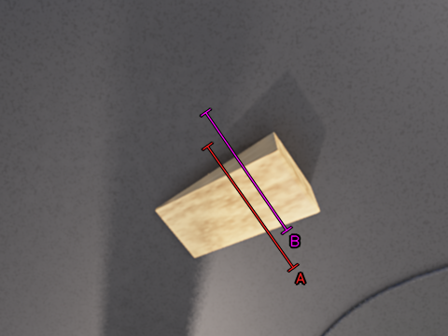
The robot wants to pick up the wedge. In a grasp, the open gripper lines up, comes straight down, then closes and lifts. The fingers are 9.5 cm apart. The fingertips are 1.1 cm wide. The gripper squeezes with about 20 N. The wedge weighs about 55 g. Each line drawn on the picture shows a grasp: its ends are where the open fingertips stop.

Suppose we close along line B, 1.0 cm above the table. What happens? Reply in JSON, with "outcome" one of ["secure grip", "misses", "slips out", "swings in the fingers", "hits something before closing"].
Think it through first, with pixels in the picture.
Open fingertips: (205, 112) and (286, 230)
Way in: clear.
The fingers overlap it by 2.1 cm from their tips.
Width at the pads: 4.4 cm
Once gripped, the pads press on it head-on.
Weight: about 55 g
Center of mass: (249, 194), 0.7 cm horizontally from the middle of where it's gripped
The pads can hold that.
Answer: {"outcome": "secure grip"}
